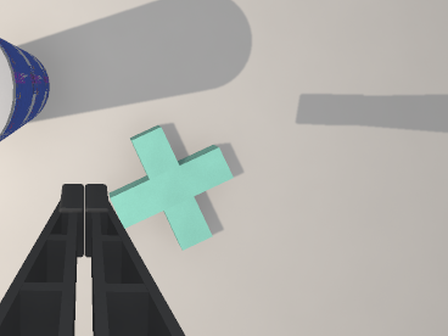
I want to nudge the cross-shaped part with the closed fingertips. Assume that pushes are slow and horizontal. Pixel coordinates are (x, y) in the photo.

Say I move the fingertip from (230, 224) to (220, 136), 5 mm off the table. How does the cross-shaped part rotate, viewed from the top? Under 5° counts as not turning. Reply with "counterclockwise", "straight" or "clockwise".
counterclockwise
